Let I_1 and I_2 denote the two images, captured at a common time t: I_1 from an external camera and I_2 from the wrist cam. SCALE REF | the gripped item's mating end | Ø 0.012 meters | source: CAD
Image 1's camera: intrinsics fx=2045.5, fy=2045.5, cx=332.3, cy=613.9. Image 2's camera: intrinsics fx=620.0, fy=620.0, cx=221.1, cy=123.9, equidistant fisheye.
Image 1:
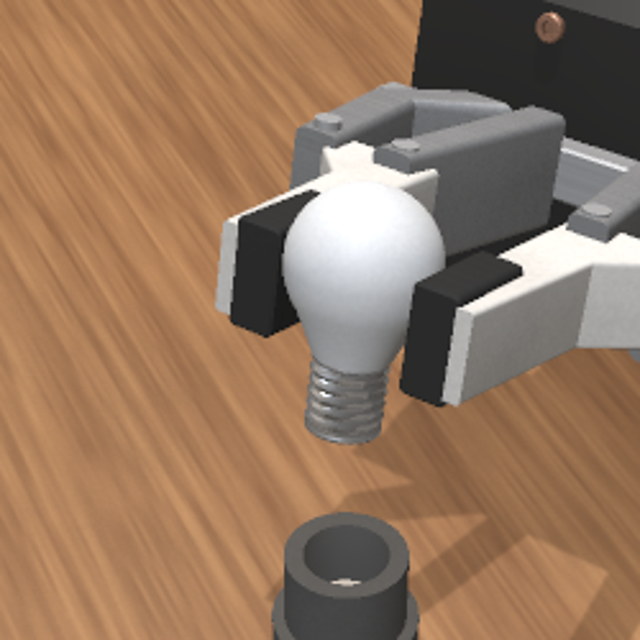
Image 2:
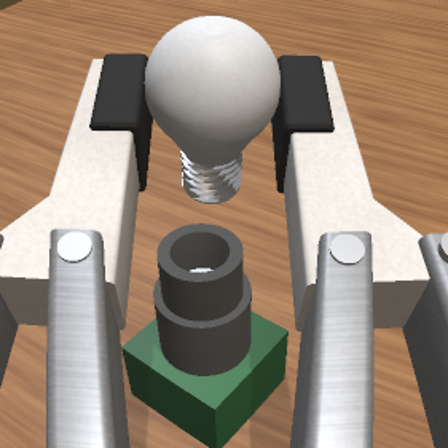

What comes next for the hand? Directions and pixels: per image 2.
Tilt the gripped item's back end 14.2 degrees further from the camera, pivoting on its lower end. Move the gripped item 3.2 mm to the left and 3.3 mm further from the camera. Then push it straight in.
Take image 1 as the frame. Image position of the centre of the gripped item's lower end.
(342, 427)
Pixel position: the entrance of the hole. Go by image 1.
(346, 554)
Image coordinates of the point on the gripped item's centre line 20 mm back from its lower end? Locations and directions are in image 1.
(358, 303)
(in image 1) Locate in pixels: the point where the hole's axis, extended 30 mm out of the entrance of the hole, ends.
(348, 402)
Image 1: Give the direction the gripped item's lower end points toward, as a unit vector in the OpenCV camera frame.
[-0.12, 0.84, 0.52]
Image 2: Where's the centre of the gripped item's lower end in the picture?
(211, 182)
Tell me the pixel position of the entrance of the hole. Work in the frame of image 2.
(199, 251)
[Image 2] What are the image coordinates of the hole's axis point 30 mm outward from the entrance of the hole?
(193, 138)
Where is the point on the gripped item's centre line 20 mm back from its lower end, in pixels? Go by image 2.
(212, 110)
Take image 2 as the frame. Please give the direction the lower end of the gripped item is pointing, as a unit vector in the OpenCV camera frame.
[-0.02, 0.71, 0.71]
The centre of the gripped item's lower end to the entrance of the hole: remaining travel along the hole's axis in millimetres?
21.5 mm
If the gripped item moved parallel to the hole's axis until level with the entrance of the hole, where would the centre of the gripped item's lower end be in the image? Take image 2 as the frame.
(214, 260)
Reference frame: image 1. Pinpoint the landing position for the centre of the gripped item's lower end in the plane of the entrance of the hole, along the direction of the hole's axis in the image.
(340, 534)
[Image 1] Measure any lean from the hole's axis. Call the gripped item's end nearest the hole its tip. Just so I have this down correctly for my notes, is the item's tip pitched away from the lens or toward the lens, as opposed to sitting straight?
Toward
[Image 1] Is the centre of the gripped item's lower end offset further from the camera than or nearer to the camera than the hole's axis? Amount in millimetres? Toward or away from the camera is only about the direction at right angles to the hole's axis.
4.5 mm further
